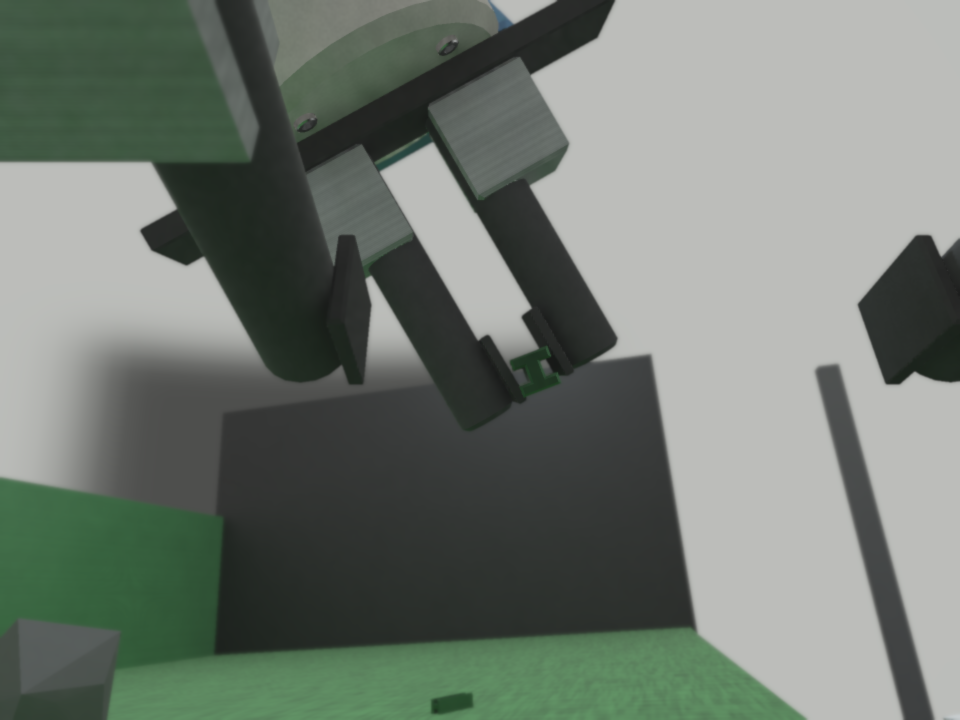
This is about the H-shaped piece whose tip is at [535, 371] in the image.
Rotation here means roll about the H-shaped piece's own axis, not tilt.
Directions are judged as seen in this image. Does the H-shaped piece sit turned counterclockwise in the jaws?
no
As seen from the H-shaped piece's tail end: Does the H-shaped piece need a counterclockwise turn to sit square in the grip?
no
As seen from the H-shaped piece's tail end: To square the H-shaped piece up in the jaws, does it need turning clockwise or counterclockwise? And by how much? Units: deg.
10° clockwise
